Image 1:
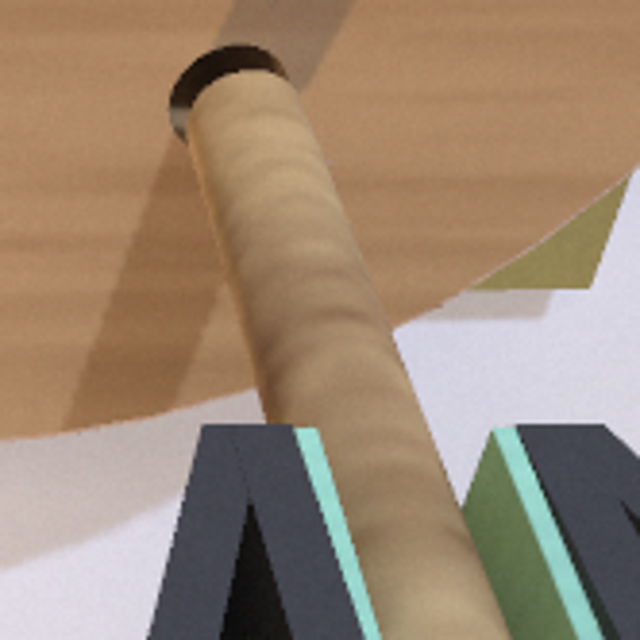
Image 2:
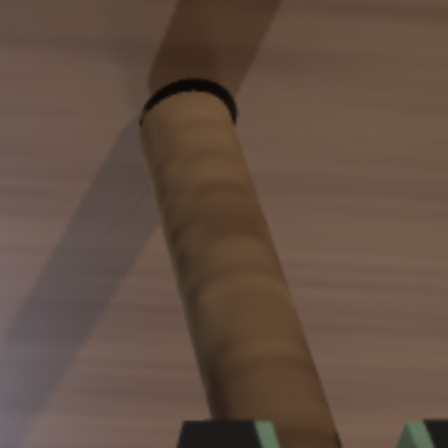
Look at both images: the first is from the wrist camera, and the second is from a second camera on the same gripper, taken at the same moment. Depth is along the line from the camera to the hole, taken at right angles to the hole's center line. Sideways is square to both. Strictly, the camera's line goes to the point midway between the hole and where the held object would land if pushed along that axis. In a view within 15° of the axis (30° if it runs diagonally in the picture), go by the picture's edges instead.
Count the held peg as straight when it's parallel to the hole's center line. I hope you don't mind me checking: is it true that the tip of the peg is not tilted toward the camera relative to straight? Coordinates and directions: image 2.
No
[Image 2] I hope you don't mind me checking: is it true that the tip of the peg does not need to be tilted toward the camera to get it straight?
Yes
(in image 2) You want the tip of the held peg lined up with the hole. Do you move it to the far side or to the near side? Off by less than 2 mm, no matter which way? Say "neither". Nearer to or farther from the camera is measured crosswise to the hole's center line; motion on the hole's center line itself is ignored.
neither
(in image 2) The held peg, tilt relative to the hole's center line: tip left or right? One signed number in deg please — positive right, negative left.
-5
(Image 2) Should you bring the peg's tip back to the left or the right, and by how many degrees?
The right, 5°
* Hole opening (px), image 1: (228, 100)
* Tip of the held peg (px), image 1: (244, 123)
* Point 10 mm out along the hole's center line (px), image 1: (280, 198)
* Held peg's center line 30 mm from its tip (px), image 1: (367, 493)
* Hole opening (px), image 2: (188, 119)
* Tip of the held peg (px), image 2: (184, 130)
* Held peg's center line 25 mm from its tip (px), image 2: (269, 412)
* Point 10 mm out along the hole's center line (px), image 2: (202, 215)
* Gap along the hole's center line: 1.8 mm
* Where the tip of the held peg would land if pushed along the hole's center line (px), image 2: (182, 114)
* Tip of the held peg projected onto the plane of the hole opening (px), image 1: (236, 106)
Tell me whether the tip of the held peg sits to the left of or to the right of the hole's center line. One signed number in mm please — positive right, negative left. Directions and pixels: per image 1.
+0.2
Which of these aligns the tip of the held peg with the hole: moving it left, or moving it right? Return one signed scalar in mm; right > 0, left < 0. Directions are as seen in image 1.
-0.2
